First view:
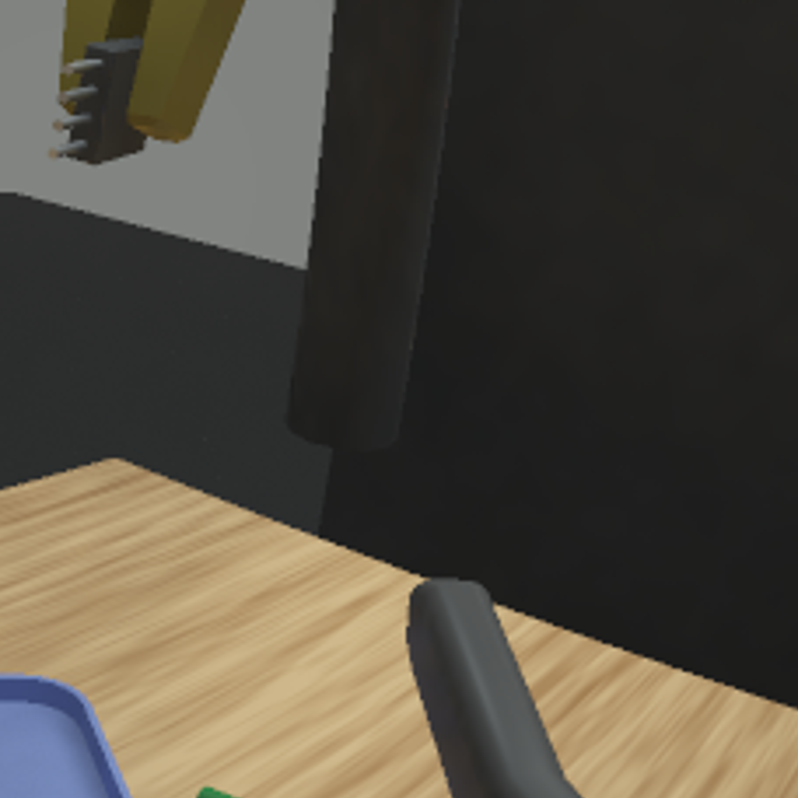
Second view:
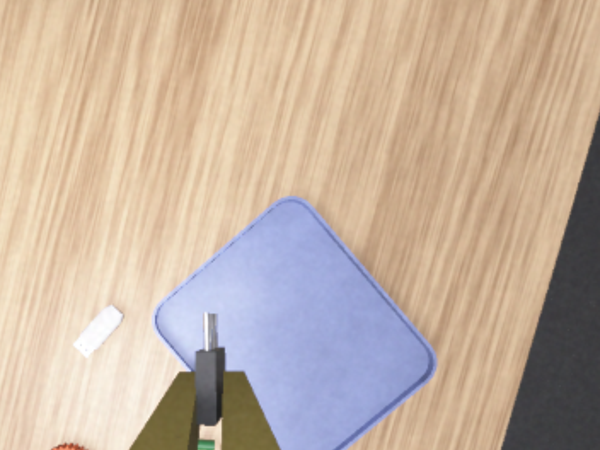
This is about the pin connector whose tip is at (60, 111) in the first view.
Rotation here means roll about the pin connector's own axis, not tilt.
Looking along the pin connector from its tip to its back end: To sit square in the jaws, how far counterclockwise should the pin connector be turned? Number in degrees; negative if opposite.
6.9
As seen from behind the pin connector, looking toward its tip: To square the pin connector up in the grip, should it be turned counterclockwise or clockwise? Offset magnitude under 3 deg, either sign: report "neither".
clockwise
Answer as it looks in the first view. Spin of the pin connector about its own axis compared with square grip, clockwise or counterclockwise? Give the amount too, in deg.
clockwise, 6.9 deg
